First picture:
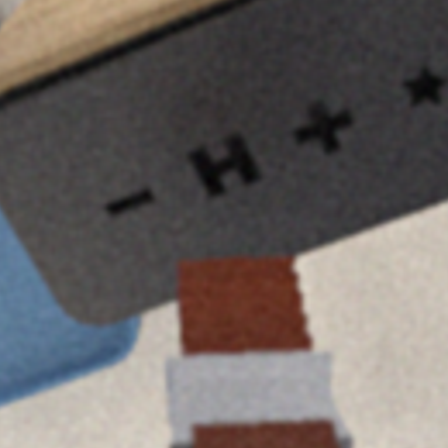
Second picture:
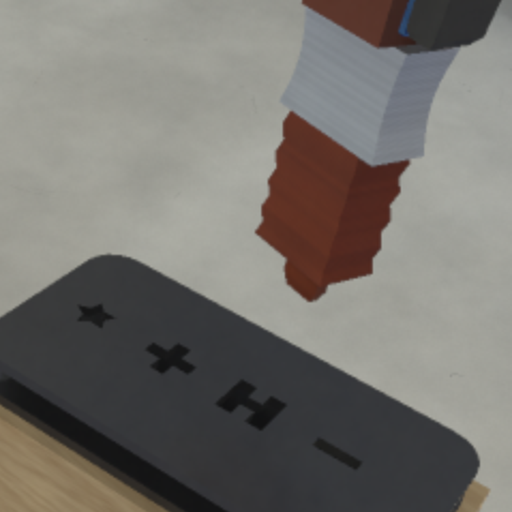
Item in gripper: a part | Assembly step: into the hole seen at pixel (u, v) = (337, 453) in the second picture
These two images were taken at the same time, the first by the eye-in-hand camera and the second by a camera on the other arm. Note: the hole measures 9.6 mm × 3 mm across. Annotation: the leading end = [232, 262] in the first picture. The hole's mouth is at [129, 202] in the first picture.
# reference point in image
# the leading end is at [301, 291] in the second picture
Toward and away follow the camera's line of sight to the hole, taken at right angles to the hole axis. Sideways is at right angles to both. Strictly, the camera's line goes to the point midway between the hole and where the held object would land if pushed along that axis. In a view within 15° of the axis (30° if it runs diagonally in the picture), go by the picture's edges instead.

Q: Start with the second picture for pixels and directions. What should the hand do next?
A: Twist the part 23° counterclockwise, as seen from its tail end. Move the part 16.5 mm right and 9.0 mm to the near side. Then push it straight in.
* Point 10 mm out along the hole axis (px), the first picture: [127, 230]
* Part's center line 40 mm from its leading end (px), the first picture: [253, 416]
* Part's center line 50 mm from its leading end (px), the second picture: [378, 31]
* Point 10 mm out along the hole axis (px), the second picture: [352, 415]
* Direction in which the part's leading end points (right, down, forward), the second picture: [-0.13, 0.79, 0.60]
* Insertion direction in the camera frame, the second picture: [-0.15, 0.76, 0.63]
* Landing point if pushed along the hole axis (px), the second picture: [266, 396]
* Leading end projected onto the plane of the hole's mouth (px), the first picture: [228, 186]
